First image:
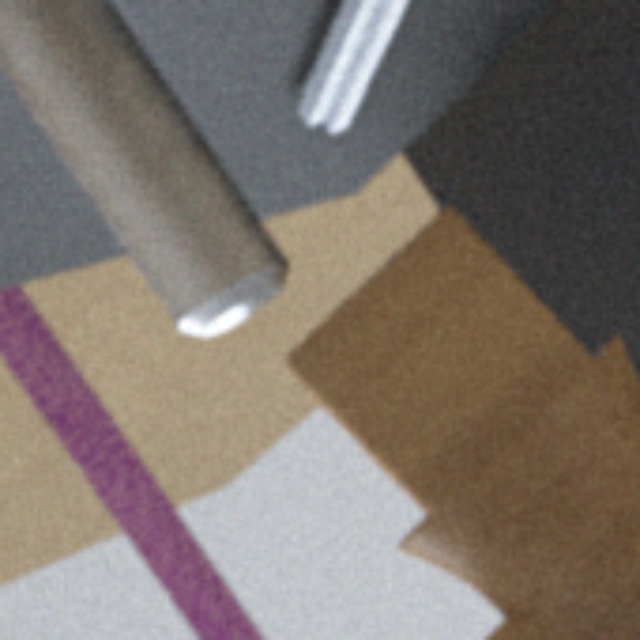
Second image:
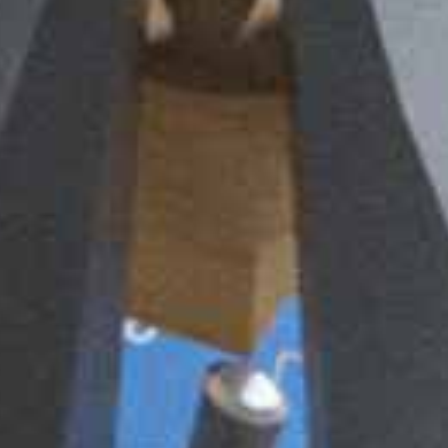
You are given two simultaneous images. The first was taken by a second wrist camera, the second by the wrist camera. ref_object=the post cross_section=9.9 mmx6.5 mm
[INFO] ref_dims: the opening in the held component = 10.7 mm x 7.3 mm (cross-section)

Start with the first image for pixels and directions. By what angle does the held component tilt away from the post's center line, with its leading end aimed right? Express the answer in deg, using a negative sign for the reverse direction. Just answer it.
-10
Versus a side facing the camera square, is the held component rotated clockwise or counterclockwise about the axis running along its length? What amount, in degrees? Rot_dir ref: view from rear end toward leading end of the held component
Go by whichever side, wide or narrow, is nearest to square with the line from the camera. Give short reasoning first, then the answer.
Across its leading end, its midline runs from (284, 366) to (445, 216)
Square to the camera, that would run from (284, 367) to (445, 214)
So it's rolled about 5° clockwise
=> 5° clockwise
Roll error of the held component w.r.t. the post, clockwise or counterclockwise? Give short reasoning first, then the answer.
Across its leading end, its midline runs from (284, 366) to (445, 216)
Matched to the post, that would run from (284, 365) to (444, 218)
So it's rolled about 6° counterclockwise
=> counterclockwise
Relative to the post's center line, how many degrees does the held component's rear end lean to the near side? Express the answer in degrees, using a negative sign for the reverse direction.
-7
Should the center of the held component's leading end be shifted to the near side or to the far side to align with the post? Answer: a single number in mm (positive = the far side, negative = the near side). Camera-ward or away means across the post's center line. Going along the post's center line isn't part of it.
-6.9
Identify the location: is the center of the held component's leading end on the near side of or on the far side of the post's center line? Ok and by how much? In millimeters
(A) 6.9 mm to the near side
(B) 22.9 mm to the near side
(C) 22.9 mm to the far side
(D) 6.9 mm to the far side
D
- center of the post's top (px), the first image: (244, 310)
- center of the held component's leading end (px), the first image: (365, 290)
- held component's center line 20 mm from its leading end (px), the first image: (535, 469)
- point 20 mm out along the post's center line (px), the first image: (392, 526)
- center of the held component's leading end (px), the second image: (201, 291)
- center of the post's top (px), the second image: (247, 385)
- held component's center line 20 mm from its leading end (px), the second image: (204, 151)
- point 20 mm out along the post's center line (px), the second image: (279, 274)
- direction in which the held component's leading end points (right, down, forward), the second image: [-0.03, 0.85, 0.53]
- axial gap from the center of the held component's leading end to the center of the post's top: 2.4 mm
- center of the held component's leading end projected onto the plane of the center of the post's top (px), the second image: (198, 304)
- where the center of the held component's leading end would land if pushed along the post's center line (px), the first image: (348, 266)
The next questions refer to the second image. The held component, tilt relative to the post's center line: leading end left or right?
right
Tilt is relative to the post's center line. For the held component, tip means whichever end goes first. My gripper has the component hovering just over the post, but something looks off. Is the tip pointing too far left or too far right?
Too far right.
